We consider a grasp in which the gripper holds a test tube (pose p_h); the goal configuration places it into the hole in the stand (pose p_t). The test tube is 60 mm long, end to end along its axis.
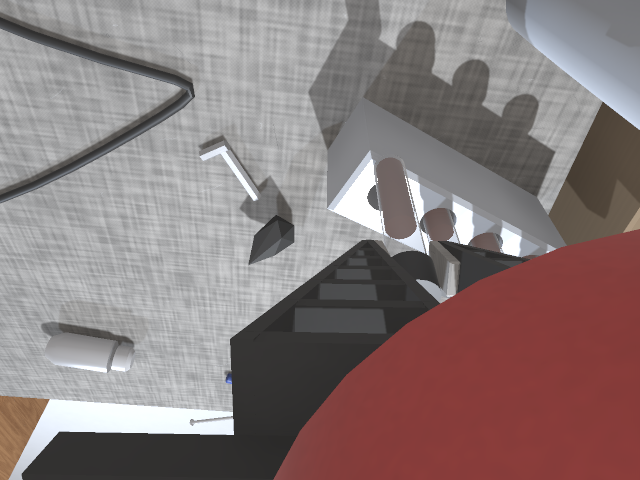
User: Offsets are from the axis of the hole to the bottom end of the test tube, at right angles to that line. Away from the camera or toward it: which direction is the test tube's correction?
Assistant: Away from the camera.
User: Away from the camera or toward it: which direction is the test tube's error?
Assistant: Toward the camera.
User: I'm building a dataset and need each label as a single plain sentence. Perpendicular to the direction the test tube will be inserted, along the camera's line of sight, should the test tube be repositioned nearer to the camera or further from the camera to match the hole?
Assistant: It should be repositioned further from the camera.
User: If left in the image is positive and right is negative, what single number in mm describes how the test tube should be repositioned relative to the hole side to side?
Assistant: +3 mm
